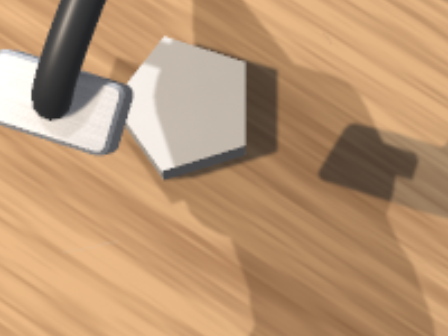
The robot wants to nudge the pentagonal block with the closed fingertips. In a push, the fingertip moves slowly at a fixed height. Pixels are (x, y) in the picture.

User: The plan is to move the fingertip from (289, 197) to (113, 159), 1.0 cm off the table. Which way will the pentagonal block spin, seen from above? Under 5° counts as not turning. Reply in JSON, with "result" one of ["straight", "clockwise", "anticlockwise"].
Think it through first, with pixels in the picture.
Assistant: In the picture, it goes mostly left.
The center of mass is at (186, 108).
The push's line passes below the center of mass.
Pushing left, below the center of mass, turns it clockwise.
Answer: {"result": "clockwise"}
